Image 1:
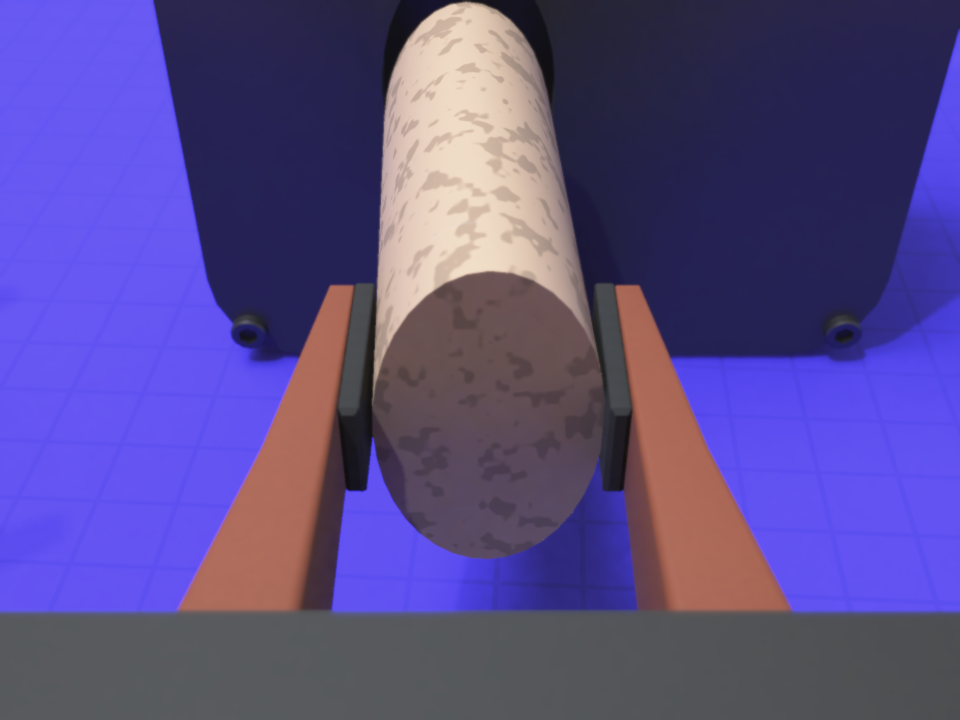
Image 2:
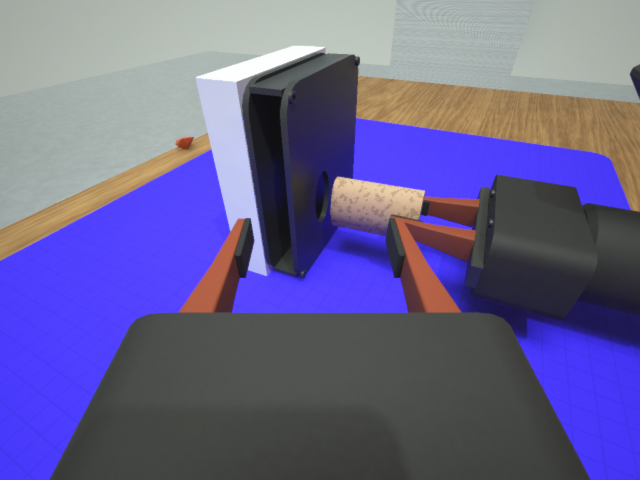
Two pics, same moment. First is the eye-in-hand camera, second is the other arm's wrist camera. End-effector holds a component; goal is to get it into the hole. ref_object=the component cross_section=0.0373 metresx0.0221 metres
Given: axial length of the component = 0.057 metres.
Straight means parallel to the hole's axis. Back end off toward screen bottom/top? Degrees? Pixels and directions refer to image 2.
Toward screen top, 2°
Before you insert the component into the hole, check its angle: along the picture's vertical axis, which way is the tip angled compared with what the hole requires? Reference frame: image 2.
Down
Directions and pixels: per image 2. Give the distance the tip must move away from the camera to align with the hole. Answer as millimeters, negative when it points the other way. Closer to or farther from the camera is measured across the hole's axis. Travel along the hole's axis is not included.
-1
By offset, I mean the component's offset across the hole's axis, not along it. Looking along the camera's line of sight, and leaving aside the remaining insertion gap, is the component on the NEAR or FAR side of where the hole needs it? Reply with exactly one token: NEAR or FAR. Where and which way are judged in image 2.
FAR
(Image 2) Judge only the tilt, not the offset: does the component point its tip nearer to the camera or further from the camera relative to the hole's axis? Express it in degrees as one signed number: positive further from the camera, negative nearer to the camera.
-2
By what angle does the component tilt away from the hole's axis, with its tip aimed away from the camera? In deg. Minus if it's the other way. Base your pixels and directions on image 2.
-2
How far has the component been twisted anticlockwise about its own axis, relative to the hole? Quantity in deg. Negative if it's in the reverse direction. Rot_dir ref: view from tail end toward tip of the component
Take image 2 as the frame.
0
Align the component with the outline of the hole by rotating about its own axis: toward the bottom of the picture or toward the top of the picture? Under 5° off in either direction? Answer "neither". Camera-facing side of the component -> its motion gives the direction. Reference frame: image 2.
neither
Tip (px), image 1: [467, 137]
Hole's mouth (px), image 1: [468, 92]
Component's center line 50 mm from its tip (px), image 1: [485, 384]
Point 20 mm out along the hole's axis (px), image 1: [466, 166]
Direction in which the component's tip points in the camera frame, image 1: [-0.05, -0.64, 0.77]
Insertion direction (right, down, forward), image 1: [0.00, -0.64, 0.77]
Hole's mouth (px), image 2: [322, 197]
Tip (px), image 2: [336, 202]
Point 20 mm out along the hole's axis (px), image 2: [349, 203]
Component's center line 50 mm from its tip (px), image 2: [409, 215]
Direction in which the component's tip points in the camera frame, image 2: [-0.93, -0.21, 0.30]
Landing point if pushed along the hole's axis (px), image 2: [322, 199]
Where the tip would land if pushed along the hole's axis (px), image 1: [468, 101]
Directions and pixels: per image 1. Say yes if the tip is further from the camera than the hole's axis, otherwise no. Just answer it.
Yes
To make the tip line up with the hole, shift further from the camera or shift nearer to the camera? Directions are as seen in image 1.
Nearer
